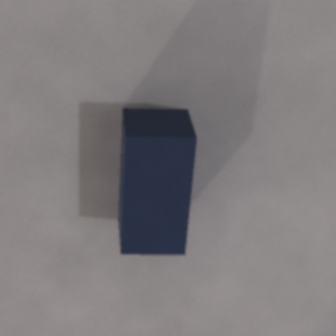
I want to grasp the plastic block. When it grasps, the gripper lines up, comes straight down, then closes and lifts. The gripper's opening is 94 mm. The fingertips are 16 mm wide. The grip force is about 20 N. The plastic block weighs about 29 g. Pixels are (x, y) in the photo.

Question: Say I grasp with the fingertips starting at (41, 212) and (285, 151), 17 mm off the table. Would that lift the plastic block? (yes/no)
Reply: yes
